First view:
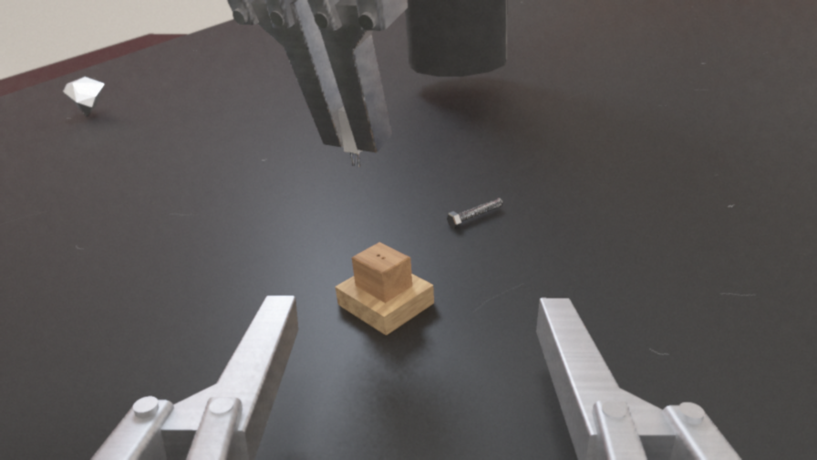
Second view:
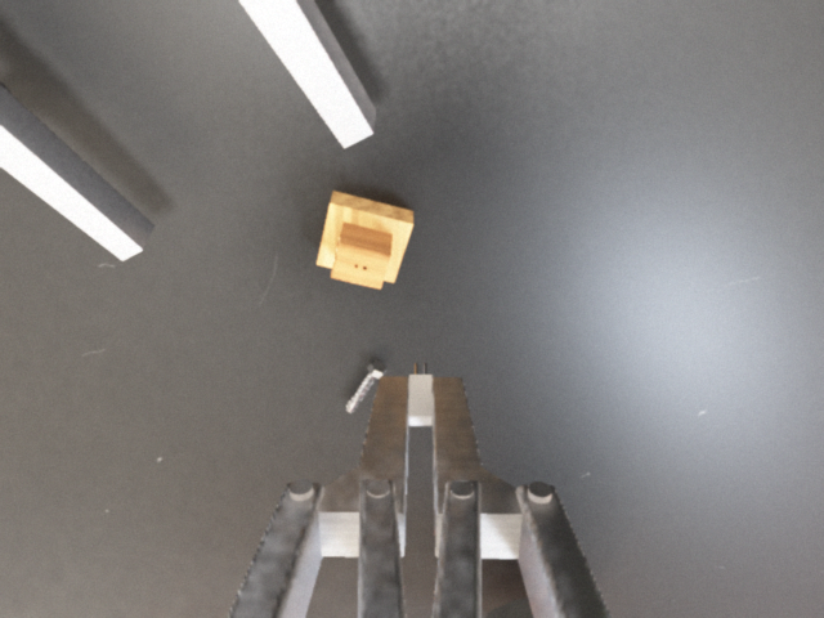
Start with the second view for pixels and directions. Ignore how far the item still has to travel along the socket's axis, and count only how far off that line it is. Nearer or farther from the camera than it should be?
farther
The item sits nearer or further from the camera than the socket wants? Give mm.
Further, 15.1 mm.
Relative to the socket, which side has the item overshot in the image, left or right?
Right
